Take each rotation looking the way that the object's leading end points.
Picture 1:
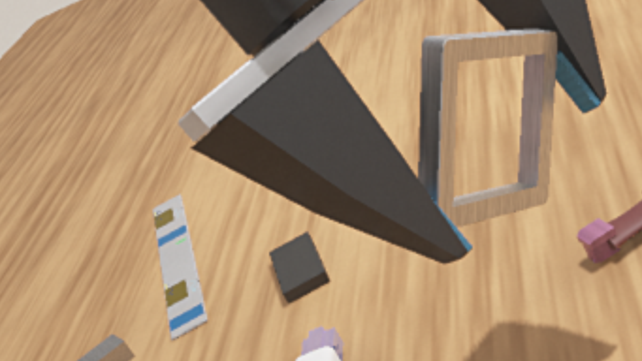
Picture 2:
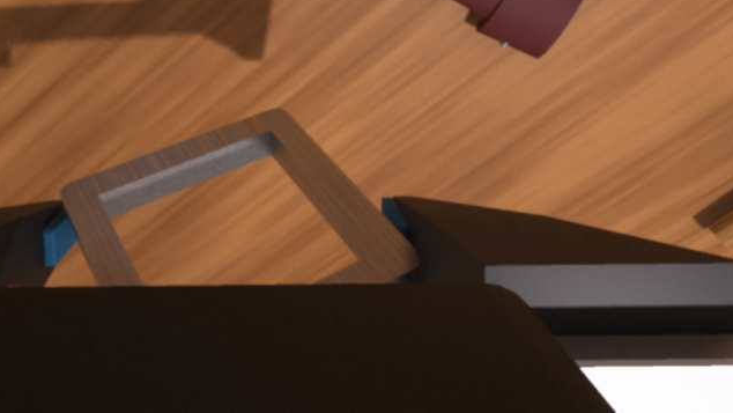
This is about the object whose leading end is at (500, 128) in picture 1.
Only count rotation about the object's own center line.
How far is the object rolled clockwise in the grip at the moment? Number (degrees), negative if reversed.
-30
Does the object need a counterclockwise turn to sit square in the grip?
no
